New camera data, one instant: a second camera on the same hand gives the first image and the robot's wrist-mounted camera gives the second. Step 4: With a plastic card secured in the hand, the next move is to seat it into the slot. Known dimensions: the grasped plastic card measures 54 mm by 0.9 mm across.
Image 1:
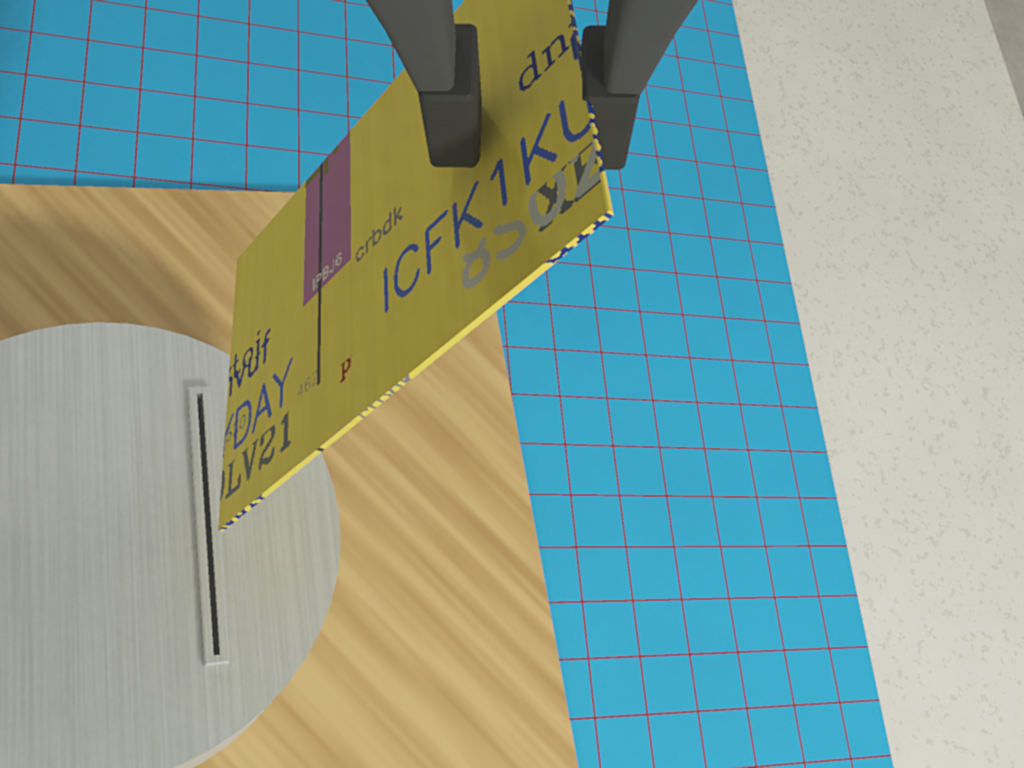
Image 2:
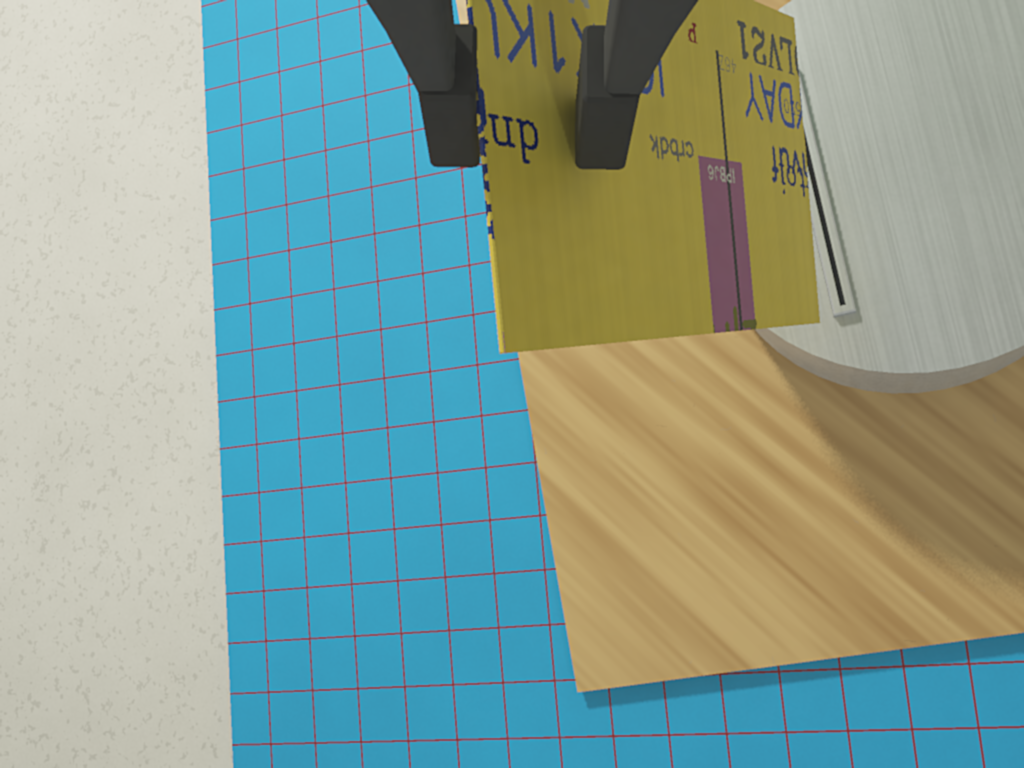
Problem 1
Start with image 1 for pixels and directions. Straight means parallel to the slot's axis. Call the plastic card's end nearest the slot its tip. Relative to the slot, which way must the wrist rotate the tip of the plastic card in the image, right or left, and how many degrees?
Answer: Right, 22 degrees

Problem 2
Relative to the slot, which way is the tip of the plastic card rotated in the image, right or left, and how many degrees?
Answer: Left, 22 degrees

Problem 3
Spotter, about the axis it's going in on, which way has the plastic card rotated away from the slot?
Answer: Clockwise

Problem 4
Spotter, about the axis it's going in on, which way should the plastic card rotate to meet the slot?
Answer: Counterclockwise

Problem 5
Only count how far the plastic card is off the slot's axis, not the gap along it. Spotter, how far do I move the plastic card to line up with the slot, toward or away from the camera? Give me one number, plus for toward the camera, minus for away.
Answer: +10.8 mm

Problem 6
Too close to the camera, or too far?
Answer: Too far.

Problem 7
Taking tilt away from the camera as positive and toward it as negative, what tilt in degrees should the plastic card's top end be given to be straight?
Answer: -12°
